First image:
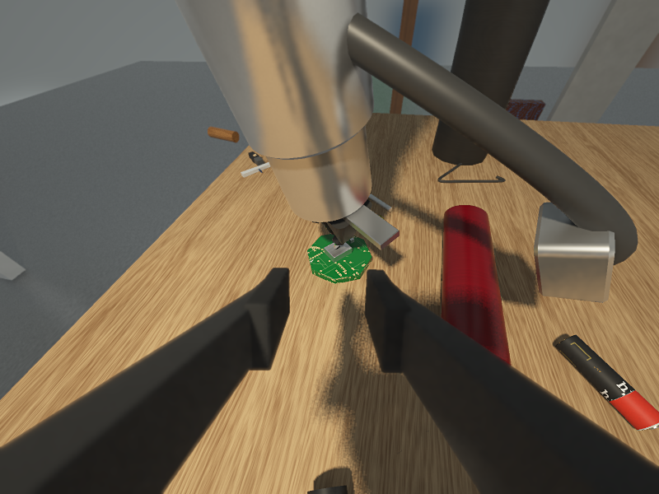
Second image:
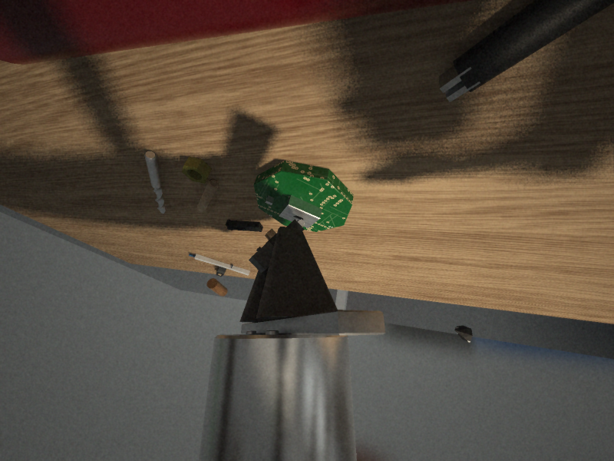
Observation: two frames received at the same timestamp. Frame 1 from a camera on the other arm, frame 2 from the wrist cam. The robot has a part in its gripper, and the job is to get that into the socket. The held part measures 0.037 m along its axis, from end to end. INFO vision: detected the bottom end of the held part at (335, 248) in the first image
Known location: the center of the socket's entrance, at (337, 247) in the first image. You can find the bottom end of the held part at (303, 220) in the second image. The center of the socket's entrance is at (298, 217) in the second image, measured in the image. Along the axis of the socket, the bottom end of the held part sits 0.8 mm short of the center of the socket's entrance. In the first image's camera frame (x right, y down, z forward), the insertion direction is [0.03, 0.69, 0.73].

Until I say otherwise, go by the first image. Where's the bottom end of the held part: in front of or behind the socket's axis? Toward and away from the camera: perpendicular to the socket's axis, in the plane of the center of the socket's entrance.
in front
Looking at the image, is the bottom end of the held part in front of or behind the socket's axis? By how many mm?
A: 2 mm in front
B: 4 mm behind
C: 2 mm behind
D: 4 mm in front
A
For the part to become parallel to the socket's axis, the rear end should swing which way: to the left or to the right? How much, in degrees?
22.1° left
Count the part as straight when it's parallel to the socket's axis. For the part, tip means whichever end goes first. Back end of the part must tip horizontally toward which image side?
Left
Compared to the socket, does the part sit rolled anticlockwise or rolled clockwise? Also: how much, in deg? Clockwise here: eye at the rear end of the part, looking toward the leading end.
Unclear from this view: probably between 5.0° clockwise and 32.0° anticlockwise. A closer look or another angle would help.
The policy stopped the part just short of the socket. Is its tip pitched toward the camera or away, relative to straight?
Its tip is pitched toward the camera.
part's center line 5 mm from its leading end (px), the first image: (337, 243)
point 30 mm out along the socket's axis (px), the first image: (337, 221)
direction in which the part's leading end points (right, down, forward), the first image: [-0.35, 0.82, 0.45]
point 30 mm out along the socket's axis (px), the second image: (286, 267)
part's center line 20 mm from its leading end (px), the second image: (280, 242)
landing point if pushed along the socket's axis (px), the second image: (303, 219)
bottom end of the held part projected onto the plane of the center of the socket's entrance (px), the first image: (335, 249)
